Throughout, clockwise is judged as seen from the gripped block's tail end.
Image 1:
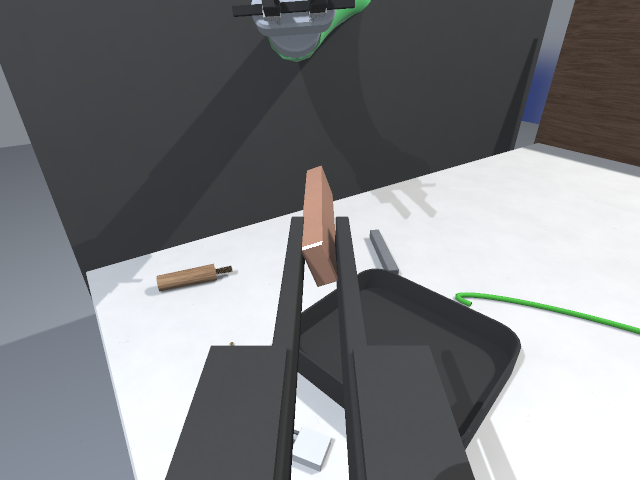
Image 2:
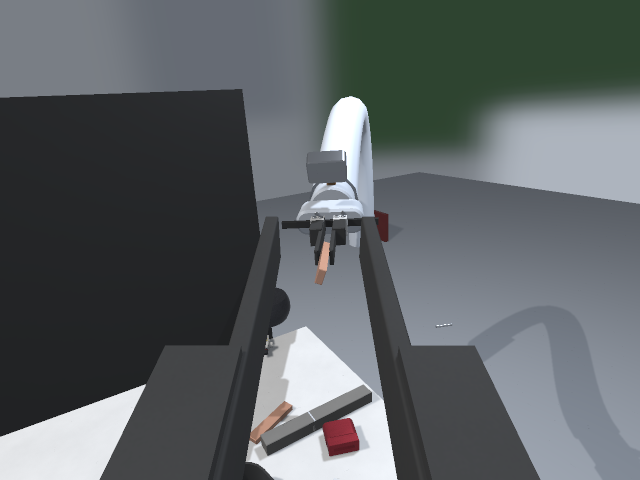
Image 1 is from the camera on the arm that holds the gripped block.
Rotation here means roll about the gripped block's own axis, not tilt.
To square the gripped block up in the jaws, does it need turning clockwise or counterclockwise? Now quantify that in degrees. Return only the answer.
clockwise, 20°
